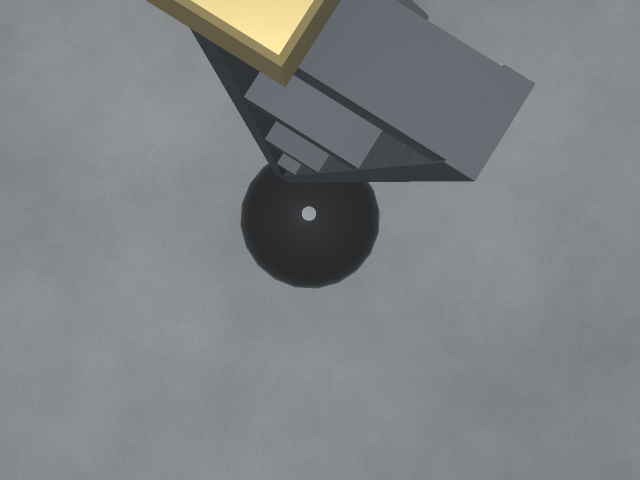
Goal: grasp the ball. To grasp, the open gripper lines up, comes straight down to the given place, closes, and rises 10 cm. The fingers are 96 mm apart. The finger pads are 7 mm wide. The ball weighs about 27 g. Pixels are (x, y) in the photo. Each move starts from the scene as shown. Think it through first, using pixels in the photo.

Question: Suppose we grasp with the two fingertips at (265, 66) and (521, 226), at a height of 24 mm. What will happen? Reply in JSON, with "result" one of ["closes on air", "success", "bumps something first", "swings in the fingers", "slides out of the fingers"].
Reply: Way in: clear.
Between the pads: nothing. They close 8 mm to the side of it.
Answer: {"result": "closes on air"}

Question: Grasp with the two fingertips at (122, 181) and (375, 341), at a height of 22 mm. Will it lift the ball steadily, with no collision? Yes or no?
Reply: Way in: clear.
The fingers overlap it by 13 mm from their tips.
They only catch its edge, so the first finger pushes it aside.
Answer: No

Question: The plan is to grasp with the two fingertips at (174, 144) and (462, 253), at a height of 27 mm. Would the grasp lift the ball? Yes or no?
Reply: Way in: clear.
The fingers overlap it by 17 mm from their tips.
Width at the pads: 41 mm
Once gripped, the pads press on it about 10° from head-on.
Weight: about 27 g
Center of mass: (310, 219), 6 mm horizontally from the middle of where it's gripped
The pads can hold that.
Answer: Yes
